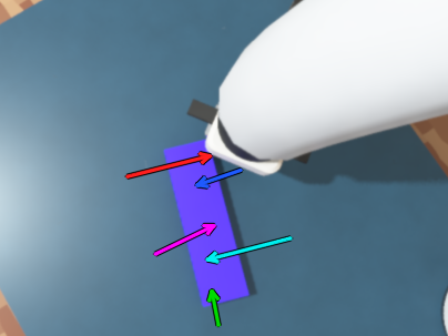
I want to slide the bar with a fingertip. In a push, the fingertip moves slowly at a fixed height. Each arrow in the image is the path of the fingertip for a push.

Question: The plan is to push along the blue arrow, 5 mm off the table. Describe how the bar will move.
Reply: It slides, and turns counterclockwise by about 25° (seen from above).
